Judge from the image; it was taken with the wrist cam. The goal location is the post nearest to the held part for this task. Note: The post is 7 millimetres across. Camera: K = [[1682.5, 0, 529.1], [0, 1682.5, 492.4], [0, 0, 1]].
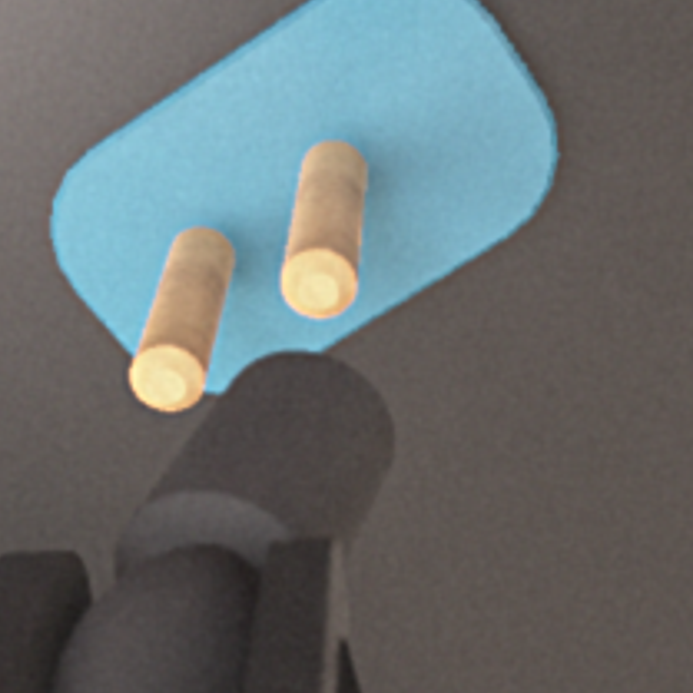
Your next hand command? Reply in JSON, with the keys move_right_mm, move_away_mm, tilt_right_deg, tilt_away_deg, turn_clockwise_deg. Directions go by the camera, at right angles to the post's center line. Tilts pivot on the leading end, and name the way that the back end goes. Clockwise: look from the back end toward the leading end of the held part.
{"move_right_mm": -0.7, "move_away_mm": 1.3, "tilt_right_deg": 12, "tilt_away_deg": 1, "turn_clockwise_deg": 0}

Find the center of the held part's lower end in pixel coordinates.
(308, 430)

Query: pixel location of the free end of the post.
(318, 291)

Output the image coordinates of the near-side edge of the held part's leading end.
(319, 350)

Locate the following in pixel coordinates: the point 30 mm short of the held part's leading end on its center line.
(182, 641)

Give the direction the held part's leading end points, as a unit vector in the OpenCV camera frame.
[0.15, -0.48, 0.87]

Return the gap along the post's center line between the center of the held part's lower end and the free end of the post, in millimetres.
28.2 mm

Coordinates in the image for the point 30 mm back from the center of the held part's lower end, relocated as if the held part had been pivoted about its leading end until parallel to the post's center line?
(278, 665)

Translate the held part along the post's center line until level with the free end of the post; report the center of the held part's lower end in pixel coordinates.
(327, 279)

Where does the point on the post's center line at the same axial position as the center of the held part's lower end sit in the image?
(297, 444)
